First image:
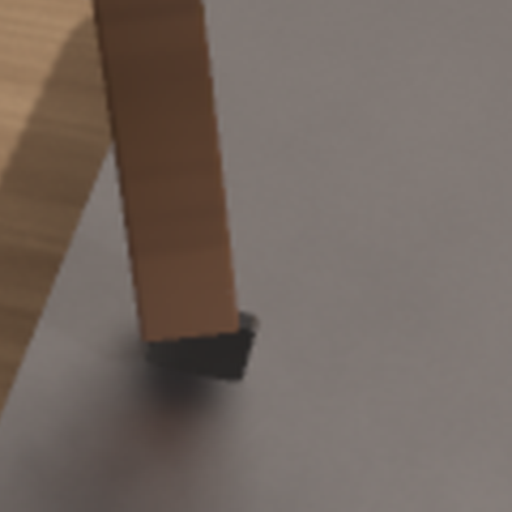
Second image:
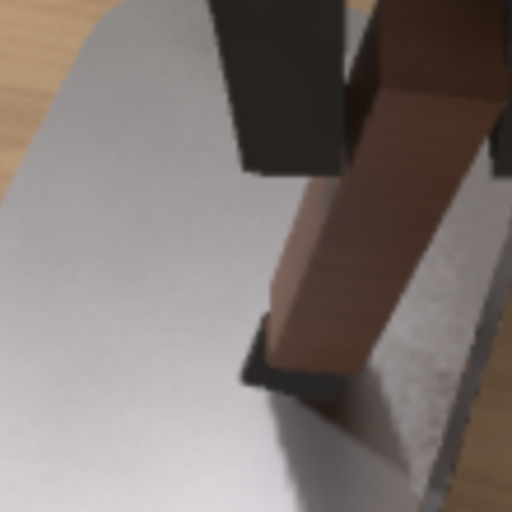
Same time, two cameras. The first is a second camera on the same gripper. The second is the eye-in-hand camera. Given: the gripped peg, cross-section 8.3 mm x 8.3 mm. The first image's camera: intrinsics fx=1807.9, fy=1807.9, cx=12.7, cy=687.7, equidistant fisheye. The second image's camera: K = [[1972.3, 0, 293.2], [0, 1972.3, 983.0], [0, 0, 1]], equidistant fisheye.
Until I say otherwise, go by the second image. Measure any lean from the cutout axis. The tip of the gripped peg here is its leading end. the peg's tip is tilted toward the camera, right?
no
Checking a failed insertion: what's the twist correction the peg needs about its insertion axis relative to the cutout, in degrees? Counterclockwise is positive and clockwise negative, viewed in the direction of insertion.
-16°
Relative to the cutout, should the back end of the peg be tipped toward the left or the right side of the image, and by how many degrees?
Toward the left side, 9 degrees
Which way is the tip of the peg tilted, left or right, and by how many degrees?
Left, 9 degrees
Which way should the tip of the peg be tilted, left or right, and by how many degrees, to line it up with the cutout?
Right, 9 degrees
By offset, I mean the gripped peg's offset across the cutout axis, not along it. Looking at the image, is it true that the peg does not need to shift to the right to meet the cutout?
Yes
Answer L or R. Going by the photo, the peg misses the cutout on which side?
R
